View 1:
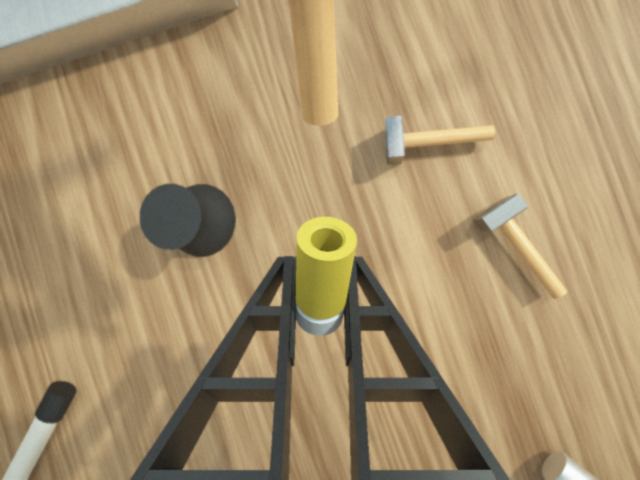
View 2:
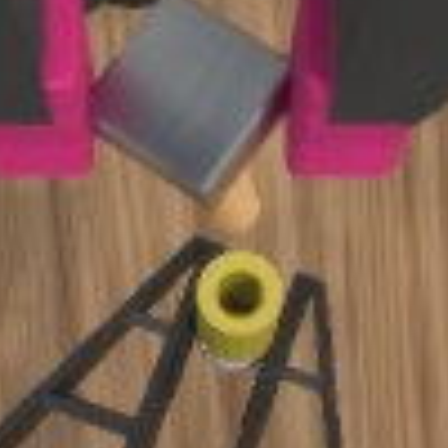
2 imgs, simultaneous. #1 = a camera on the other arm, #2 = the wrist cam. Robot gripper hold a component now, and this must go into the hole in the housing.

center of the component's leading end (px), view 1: (320, 115)
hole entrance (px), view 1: (326, 237)
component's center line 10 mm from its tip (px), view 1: (313, 35)
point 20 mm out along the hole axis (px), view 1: (337, 127)
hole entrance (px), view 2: (239, 292)
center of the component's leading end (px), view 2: (236, 208)
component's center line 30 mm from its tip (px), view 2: (195, 108)
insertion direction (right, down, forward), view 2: [-0.02, 0.30, 0.95]
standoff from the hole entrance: 19.6 mm
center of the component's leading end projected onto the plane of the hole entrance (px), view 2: (232, 258)
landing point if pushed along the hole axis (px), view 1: (313, 222)

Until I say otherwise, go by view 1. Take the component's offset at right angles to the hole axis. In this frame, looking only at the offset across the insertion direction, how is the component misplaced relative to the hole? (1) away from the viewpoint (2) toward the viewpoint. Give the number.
1

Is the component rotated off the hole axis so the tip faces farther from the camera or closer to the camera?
farther

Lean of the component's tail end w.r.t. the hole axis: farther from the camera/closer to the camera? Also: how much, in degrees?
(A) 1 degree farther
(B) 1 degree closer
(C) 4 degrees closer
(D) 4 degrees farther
C
